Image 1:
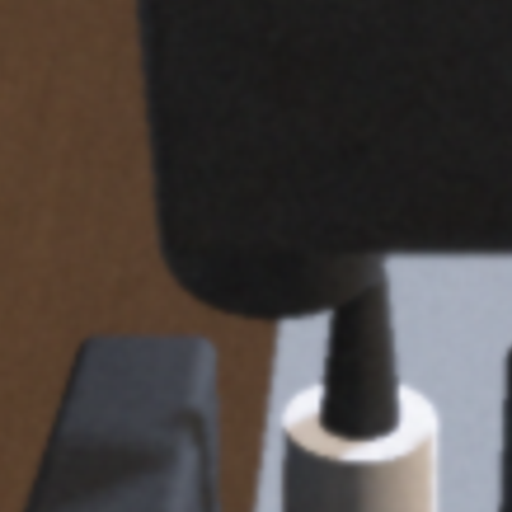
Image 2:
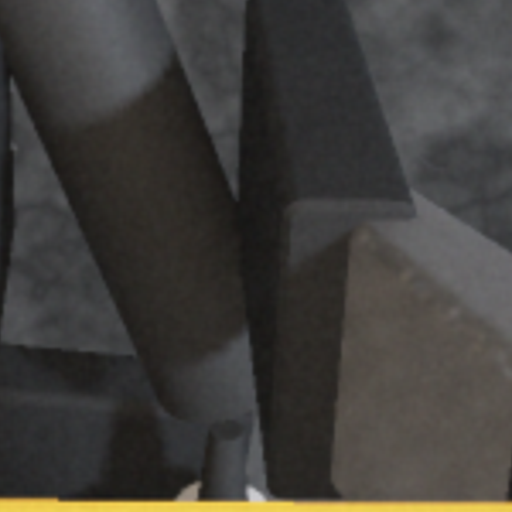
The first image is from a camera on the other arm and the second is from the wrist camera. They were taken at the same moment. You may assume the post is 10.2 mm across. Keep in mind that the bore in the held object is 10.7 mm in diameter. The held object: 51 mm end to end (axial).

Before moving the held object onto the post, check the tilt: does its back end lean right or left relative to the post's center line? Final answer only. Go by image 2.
left
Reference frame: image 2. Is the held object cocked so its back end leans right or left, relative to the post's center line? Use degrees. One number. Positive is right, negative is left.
-20
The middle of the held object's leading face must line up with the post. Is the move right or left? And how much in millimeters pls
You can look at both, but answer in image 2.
0 mm
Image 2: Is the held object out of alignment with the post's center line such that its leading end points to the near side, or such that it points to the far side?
far side
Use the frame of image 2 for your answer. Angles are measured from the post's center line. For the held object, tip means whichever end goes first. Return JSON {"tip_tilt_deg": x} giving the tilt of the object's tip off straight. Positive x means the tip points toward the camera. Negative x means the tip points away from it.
{"tip_tilt_deg": -3}
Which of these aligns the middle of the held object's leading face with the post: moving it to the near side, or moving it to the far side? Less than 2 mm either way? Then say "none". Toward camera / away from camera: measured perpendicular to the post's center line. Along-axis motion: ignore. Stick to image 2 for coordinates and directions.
near side
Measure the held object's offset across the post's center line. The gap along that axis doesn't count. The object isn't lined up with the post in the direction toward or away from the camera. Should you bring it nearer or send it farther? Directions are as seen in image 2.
Nearer
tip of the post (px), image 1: [361, 273]
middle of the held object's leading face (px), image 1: [275, 234]
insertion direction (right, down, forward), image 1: [0.00, 0.86, 0.50]
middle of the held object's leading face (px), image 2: [225, 372]
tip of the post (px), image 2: [225, 429]
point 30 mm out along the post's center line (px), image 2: [238, 136]
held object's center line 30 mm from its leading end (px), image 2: [111, 103]
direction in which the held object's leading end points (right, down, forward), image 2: [0.35, 0.85, 0.39]
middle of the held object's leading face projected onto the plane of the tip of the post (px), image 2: [224, 392]
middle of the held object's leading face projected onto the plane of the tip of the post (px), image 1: [275, 271]
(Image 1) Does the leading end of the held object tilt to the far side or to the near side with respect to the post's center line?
far side
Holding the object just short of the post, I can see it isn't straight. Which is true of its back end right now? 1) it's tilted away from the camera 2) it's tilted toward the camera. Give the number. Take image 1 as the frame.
2
